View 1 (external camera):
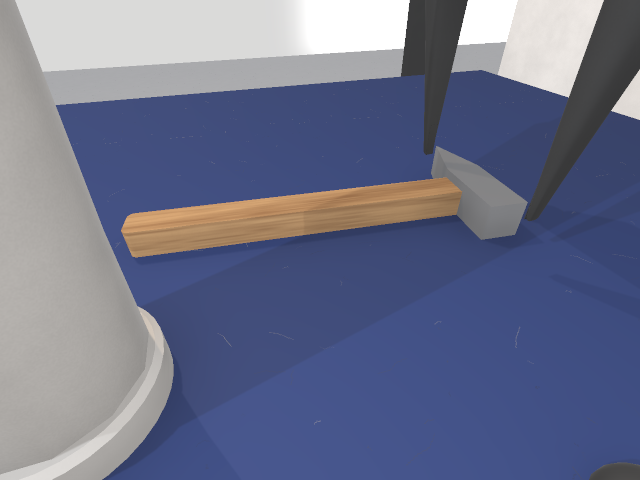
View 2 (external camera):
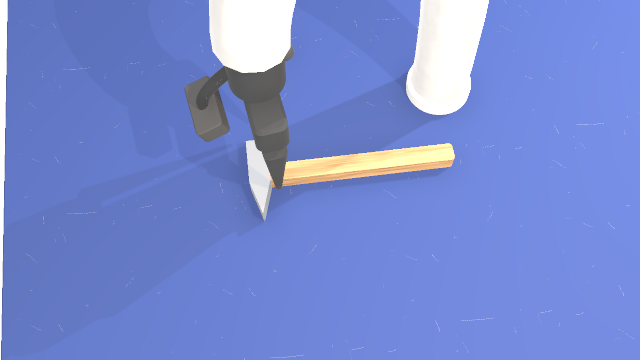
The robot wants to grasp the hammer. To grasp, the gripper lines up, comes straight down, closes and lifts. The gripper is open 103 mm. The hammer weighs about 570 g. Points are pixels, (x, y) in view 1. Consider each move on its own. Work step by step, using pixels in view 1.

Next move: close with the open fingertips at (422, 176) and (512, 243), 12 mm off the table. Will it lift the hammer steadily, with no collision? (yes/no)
Way in: clear.
The fingers overlap it by 15 mm from their tips.
Width at the pads: 60 mm
Once gripped, the pads press on it about 10° from head-on.
Weight: about 570 g
Center of mass: (449, 195), 21 mm horizontally from the middle of where it's gripped
The pads can hold that.
Answer: yes

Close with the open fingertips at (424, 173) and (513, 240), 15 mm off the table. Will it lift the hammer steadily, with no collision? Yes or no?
Way in: clear.
The fingers overlap it by 12 mm from their tips.
Width at the pads: 60 mm
Once gripped, the pads press on it about 5° from head-on.
Weight: about 570 g
Center of mass: (449, 195), 21 mm horizontally from the middle of where it's gripped
The pads can hold that.
Answer: Yes

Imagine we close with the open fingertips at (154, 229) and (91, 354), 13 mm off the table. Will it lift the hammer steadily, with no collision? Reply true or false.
Way in: a finger hits the hammer at (156, 219).
Answer: false

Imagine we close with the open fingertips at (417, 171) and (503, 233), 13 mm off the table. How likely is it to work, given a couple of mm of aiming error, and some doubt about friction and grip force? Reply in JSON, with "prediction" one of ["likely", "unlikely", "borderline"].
Way in: clear.
The fingers overlap it by 15 mm from their tips.
Width at the pads: 60 mm
Once gripped, the pads press on it about 5° from head-on.
Weight: about 570 g
Center of mass: (449, 195), 19 mm horizontally from the middle of where it's gripped
The pads can hold that.
Answer: {"prediction": "likely"}

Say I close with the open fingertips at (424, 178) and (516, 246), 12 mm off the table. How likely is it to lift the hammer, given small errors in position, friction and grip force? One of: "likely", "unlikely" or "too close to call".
Way in: clear.
The fingers overlap it by 15 mm from their tips.
Width at the pads: 60 mm
Once gripped, the pads press on it about 10° from head-on.
Weight: about 570 g
Center of mass: (449, 195), 21 mm horizontally from the middle of where it's gripped
The pads can hold that.
Answer: likely
